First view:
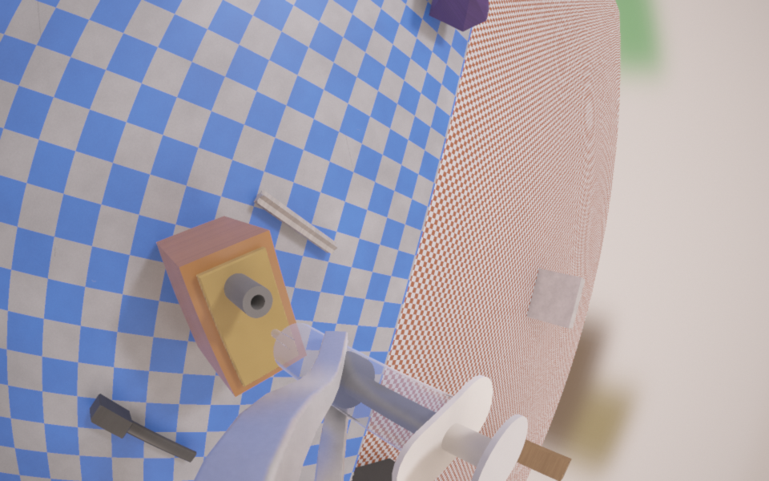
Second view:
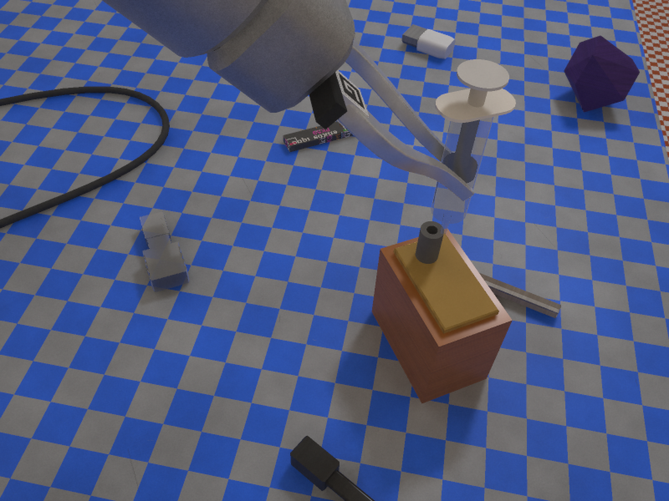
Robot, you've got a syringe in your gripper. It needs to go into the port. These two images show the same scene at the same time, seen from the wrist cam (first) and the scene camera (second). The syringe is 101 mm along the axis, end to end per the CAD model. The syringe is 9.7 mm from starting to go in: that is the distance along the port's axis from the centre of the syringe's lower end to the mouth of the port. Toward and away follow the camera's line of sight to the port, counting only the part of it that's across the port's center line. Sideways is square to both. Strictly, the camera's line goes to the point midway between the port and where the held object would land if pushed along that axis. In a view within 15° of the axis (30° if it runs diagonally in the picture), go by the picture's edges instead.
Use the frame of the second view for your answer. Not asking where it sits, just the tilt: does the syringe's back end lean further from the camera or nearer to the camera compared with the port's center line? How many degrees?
Further, 2°

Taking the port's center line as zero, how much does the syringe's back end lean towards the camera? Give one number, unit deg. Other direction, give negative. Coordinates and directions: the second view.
-2

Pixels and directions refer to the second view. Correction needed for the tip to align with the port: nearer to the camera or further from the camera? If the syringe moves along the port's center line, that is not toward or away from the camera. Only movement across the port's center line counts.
Further

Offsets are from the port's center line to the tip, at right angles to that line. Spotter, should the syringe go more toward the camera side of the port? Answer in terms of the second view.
No

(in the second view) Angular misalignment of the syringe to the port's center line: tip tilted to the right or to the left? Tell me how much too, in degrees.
0°

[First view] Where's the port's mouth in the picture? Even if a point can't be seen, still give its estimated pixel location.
[257, 302]

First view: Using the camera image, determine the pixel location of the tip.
[274, 333]

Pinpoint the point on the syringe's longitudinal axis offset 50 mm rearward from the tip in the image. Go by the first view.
[354, 384]

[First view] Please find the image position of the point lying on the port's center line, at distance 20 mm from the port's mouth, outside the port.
[280, 318]

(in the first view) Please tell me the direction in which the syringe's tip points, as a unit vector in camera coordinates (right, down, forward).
[-0.70, -0.12, 0.71]

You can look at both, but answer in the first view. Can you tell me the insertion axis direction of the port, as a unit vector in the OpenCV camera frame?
[-0.68, -0.15, 0.71]

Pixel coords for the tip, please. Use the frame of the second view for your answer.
[443, 232]

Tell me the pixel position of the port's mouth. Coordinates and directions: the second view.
[432, 229]

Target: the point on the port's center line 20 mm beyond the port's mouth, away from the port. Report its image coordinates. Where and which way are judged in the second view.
[437, 205]

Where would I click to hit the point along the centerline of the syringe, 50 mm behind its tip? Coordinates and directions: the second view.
[460, 163]

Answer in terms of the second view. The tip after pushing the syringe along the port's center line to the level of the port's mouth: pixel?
[440, 243]

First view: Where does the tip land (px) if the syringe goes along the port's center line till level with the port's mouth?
[264, 324]
